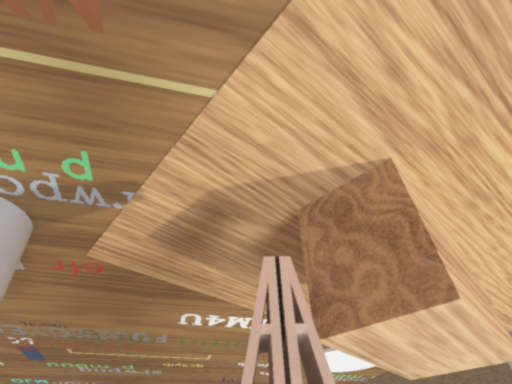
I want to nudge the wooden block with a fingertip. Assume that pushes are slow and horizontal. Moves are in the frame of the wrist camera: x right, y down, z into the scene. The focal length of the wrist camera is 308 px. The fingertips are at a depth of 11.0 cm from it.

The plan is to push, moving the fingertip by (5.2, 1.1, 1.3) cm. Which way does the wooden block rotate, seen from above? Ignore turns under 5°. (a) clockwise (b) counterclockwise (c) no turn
a

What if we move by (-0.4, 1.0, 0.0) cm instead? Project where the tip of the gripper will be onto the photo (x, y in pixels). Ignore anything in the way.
(265, 292)

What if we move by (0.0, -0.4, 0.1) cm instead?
(275, 253)

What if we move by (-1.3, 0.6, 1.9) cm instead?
(240, 270)

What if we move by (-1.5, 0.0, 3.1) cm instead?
(238, 249)

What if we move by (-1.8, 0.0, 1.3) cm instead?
(228, 257)

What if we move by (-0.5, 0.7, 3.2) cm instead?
(259, 263)

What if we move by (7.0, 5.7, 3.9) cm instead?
(414, 363)
